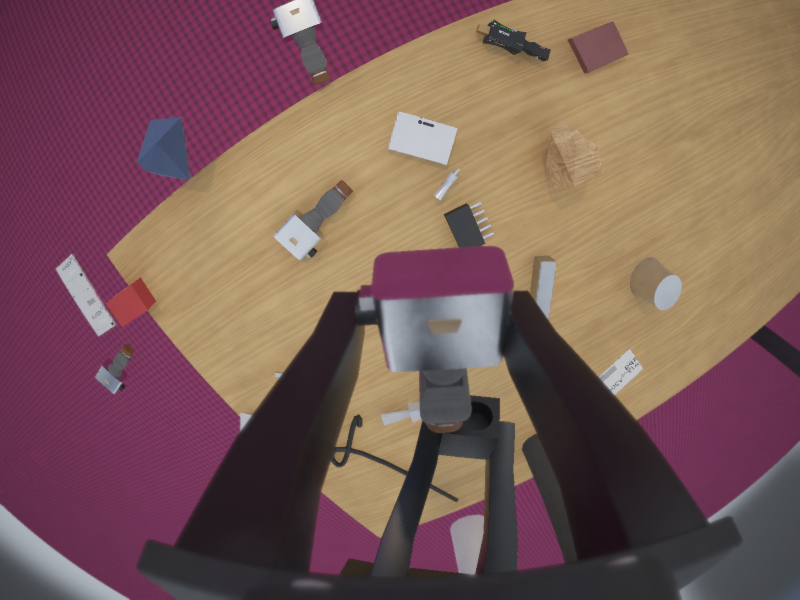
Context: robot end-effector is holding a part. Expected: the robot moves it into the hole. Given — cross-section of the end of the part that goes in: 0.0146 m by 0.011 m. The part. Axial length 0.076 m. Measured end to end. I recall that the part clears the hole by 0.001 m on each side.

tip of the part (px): (444, 421)
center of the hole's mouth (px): (472, 415)
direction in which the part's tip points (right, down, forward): [0.10, 0.72, 0.69]
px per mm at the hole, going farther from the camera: 2.2
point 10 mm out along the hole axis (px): (476, 403)
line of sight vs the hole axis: 29°
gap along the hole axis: 0.8 mm
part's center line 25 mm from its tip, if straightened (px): (451, 388)
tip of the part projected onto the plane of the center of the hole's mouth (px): (444, 422)
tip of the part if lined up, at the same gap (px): (472, 414)

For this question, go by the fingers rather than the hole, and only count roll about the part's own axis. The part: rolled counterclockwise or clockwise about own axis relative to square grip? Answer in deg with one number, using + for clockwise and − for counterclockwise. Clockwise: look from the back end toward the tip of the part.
0

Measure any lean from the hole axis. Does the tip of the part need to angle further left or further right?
Further left

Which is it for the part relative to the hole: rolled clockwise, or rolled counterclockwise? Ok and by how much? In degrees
9° counterclockwise

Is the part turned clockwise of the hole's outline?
No.

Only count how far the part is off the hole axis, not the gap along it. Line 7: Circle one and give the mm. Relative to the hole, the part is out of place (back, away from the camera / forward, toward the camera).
Forward, toward the camera, 6.0 mm

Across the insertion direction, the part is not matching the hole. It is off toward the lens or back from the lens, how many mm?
Toward the lens, 6.0 mm.

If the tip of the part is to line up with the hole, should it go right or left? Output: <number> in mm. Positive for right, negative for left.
10.2

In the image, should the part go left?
No

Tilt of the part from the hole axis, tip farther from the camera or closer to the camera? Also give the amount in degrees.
1° closer

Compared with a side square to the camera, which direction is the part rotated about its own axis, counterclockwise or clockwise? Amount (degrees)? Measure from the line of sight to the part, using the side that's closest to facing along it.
3° counterclockwise
